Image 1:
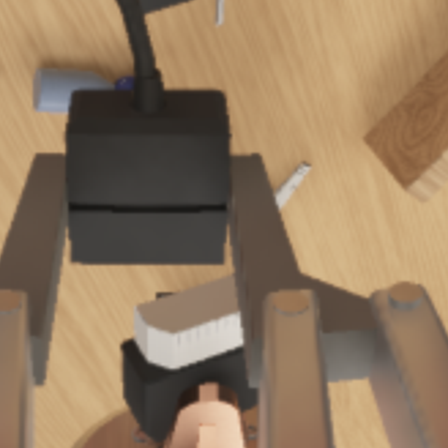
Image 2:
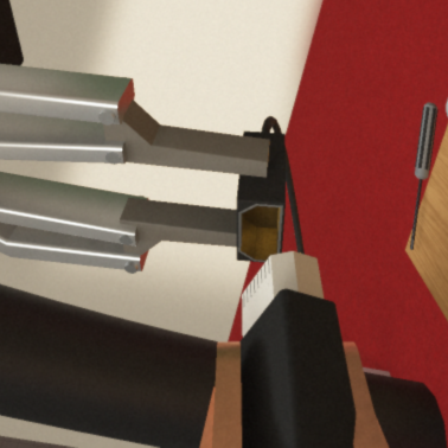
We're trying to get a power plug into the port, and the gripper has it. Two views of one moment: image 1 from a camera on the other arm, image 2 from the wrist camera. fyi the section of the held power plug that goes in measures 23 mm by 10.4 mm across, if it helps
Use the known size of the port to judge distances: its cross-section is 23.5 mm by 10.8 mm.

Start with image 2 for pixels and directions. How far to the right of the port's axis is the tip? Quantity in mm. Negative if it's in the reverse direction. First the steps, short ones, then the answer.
Tip at [275, 280], port at [259, 234]
Gap along the axis ≈ 20.3 mm
Pushed straight in, it lands at [276, 211]
Its miss has a component of 15.7 px to the right
Scale that way ≈ 3.53 px/mm
Offset = 15.7 / 3.53 = 4.4 mm
=> 4.4
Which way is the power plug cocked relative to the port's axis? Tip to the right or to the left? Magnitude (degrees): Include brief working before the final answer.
Tip at [275, 280]
30 mm back along its center line: [287, 431]
If it were straight, that would be at [273, 431]
The difference has a component of 14.2 px to the right
At about 5.39 px/mm, that's 14.2 / 5.39 = 2.6 mm
Its back end leans asin(2.6 / 30) = 5° that way, so its tip points to the left
=> left, 5°
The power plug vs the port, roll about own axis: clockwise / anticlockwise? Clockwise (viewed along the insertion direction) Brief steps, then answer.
Across its tip, its midline runs from [255, 274] to [294, 285]
Matched to the port, that would run from [253, 280] to [296, 280]
So it's rolled about 24° clockwise
=> clockwise
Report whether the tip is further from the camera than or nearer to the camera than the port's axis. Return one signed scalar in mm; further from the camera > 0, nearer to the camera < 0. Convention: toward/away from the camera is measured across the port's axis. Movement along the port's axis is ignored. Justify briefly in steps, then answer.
Image 2: tip at [275, 280], port at [259, 234]
Image 1: tip at [200, 304], port at [147, 243]
Let g be the gap along the axis, d the offset away from image 2's camera, and s the offset to the right in image 2
s ≈ 4.4 mm
In image 2 it looks 9.9 mm out along the axis: 0.79 g + 0.61 d - 0.01 s = 9.9
In image 1 it looks 10.1 mm across the axis (right is positive): -1.0 d + 0.01 s = 10.1
Solving: g = 20.4 mm, d = -10.1 mm
=> -10.1
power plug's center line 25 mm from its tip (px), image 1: [197, 377]
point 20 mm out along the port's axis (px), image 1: [147, 318]
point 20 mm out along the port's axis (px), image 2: [256, 302]
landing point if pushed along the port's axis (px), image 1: [203, 228]
